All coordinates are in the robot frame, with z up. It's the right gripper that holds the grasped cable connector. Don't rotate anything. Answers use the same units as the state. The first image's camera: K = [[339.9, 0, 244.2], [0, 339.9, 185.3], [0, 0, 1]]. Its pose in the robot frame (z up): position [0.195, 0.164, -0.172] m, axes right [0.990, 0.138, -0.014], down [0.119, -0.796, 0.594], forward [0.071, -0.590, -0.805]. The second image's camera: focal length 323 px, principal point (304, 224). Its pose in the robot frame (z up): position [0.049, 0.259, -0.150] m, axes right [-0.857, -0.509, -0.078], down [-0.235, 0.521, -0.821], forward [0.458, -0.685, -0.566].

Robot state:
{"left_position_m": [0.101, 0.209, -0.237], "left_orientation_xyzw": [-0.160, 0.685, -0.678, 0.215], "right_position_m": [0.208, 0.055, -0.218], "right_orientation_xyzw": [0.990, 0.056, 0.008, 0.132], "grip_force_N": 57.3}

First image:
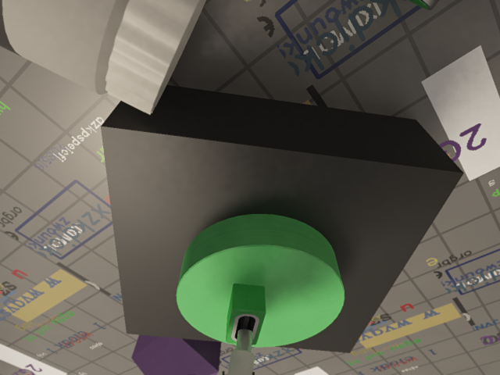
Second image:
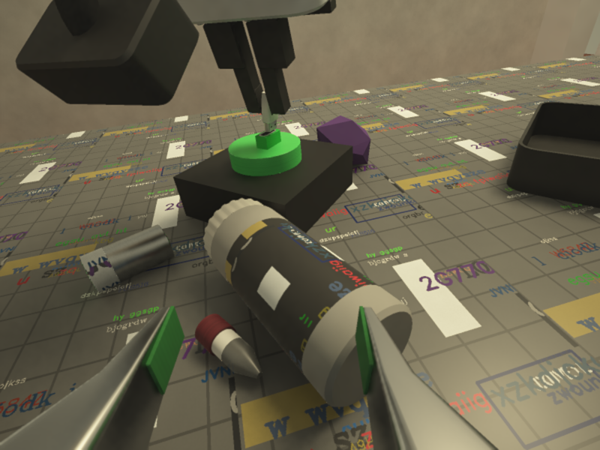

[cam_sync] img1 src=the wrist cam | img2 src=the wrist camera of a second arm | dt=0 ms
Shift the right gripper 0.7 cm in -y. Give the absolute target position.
[0.208, 0.048, -0.218]

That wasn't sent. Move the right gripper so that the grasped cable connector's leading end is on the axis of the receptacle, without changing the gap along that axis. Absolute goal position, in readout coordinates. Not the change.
[0.207, 0.061, -0.218]
